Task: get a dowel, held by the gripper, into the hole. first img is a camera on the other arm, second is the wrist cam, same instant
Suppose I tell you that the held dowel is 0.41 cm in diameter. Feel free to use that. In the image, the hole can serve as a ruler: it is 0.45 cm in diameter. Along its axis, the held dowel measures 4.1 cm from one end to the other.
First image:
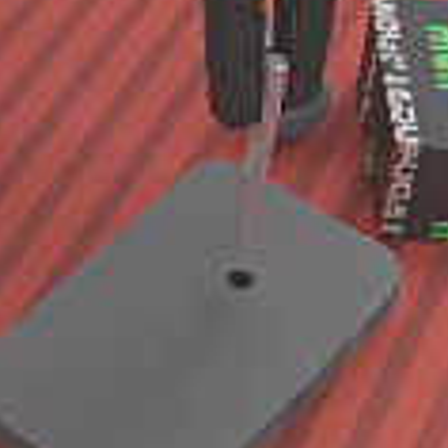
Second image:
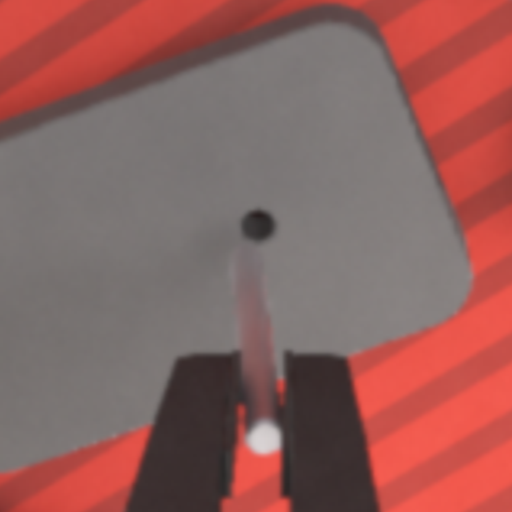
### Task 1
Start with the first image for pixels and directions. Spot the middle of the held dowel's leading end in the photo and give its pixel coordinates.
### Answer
(239, 249)
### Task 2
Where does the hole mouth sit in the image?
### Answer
(240, 277)
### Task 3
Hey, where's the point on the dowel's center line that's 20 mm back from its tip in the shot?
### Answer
(256, 160)
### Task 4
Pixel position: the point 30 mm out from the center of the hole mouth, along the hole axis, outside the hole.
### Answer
(257, 153)
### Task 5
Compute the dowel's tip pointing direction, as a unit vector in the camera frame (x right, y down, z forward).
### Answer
[-0.09, 0.80, 0.60]
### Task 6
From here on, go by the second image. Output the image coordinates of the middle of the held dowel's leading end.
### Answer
(245, 257)
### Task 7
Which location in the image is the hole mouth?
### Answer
(258, 227)
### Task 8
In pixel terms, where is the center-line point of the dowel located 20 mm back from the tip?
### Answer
(254, 338)
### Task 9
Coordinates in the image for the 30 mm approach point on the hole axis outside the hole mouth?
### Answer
(250, 352)
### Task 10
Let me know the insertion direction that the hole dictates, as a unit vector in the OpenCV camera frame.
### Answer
[0.00, -0.32, 0.95]
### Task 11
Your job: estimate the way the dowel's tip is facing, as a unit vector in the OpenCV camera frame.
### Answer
[-0.08, -0.29, 0.95]
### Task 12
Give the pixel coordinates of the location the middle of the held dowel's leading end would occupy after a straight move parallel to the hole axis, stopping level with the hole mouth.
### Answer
(248, 227)
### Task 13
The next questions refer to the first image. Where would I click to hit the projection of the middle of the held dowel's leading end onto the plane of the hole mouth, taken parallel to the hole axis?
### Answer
(234, 280)
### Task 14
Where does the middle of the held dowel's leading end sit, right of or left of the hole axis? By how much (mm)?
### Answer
1.0 mm left
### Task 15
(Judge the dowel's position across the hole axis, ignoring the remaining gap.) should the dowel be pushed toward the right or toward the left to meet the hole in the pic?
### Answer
toward the right
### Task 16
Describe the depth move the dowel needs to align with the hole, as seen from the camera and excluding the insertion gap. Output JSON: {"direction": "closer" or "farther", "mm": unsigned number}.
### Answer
{"direction": "farther", "mm": 0.9}
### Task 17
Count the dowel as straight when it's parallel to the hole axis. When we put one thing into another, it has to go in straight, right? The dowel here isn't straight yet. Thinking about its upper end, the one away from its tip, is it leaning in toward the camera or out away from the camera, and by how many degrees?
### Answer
Out away from the camera, 4.4 degrees.
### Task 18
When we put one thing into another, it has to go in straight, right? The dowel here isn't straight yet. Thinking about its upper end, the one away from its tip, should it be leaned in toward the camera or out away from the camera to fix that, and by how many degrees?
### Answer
In toward the camera, 4.4 degrees.
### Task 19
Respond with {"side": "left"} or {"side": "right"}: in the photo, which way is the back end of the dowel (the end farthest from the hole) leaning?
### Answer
{"side": "right"}
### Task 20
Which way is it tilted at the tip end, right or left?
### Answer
left
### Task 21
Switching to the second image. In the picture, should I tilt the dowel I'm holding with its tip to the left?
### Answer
No
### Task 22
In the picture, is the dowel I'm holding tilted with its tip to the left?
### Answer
Yes
